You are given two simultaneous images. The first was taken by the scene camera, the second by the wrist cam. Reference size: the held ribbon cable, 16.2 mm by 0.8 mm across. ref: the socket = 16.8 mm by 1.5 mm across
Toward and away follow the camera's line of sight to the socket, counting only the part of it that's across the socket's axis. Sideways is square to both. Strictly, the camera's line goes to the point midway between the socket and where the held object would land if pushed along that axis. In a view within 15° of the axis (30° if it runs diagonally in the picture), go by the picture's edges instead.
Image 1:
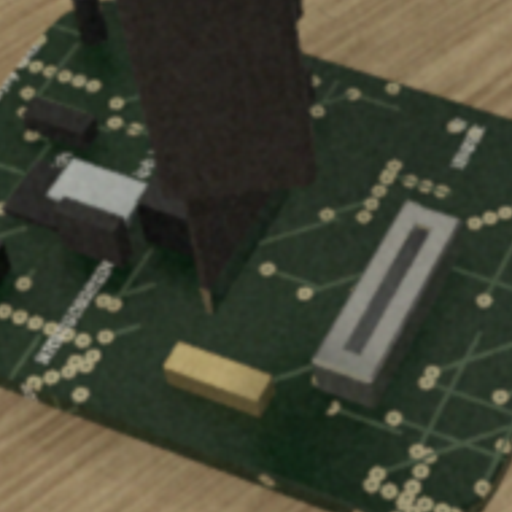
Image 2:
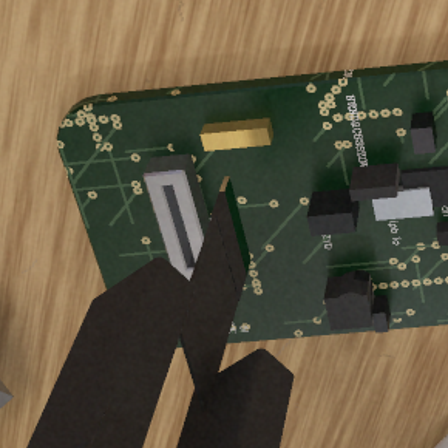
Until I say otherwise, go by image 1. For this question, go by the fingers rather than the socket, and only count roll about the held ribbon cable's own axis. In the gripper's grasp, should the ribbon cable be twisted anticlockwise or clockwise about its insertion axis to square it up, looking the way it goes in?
Anticlockwise
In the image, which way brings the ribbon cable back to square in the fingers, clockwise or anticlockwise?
anticlockwise
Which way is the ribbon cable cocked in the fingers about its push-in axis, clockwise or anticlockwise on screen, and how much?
clockwise, 31°
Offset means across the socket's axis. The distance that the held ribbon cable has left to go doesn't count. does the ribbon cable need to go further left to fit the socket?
no
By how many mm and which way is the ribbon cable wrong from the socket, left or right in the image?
13.5 mm left
